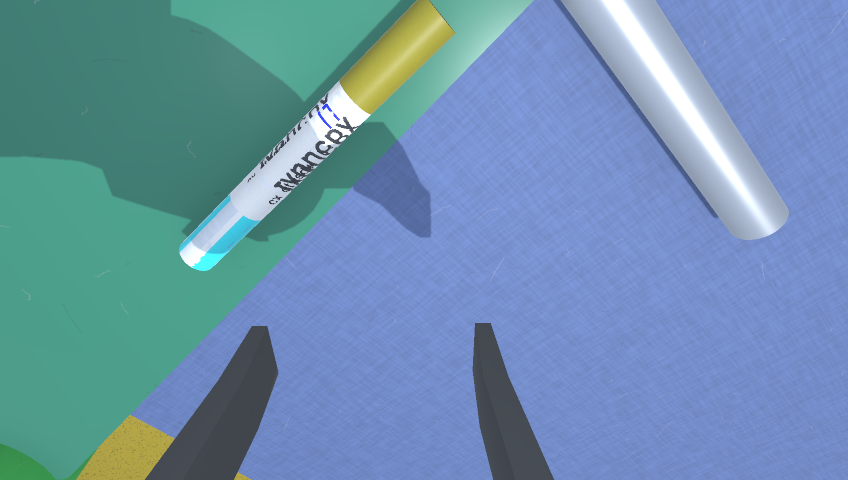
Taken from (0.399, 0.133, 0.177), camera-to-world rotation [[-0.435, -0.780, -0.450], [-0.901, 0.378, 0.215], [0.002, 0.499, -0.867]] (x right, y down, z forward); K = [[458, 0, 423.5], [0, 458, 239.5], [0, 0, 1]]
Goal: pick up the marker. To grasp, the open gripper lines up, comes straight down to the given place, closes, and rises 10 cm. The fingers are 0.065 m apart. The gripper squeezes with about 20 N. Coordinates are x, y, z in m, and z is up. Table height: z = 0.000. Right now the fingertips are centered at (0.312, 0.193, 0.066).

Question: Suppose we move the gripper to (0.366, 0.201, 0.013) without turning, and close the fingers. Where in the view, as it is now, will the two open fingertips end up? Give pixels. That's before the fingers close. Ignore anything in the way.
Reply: (212, 161) and (386, 158)

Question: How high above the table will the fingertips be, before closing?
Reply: 0.013 m

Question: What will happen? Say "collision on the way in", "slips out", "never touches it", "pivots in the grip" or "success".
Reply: slips out

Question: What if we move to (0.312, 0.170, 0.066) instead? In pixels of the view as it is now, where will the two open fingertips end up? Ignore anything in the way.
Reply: (335, 325) and (543, 323)

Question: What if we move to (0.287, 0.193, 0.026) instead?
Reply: (334, 322) and (487, 320)

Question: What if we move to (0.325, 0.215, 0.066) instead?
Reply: (192, 344) and (394, 341)

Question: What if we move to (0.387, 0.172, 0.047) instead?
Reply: (197, 94) and (433, 90)

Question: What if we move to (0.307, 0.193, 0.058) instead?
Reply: (287, 342) and (476, 340)

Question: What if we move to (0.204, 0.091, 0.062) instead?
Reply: (655, 444) and (822, 442)

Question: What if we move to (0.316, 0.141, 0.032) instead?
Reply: (413, 228) and (594, 225)
